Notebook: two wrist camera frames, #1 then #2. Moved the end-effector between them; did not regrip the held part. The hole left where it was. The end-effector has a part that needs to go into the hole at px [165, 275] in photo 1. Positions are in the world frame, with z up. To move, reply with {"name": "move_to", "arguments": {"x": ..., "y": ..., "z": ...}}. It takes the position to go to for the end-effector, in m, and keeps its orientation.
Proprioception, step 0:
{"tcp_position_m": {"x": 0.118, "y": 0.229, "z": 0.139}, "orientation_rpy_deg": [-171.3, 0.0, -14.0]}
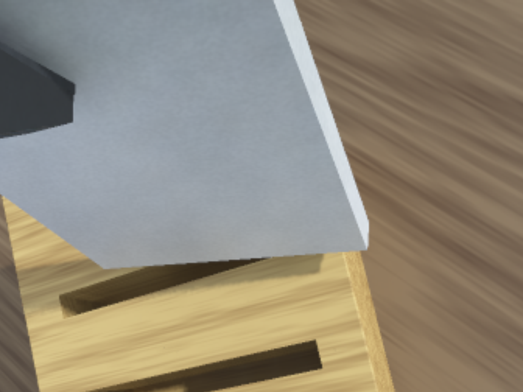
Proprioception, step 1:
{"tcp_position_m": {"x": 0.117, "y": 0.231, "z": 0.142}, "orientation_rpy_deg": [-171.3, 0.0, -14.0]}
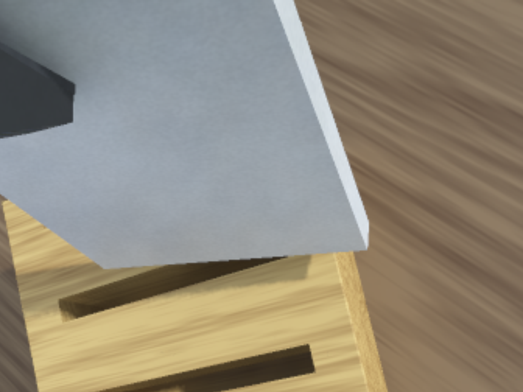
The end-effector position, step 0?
{"x": 0.118, "y": 0.229, "z": 0.139}

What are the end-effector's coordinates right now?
{"x": 0.117, "y": 0.231, "z": 0.142}

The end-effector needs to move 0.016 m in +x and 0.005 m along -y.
{"name": "move_to", "arguments": {"x": 0.133, "y": 0.226, "z": 0.142}}
